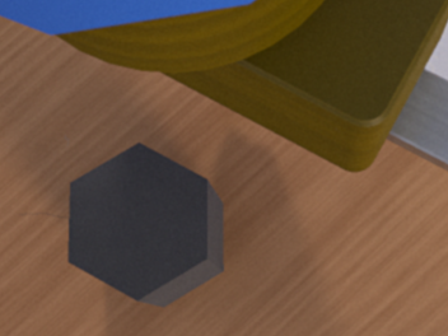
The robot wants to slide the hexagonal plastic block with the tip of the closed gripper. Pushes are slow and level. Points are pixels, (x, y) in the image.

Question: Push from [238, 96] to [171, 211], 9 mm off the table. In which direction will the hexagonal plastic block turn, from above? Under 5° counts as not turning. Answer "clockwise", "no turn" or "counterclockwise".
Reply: no turn
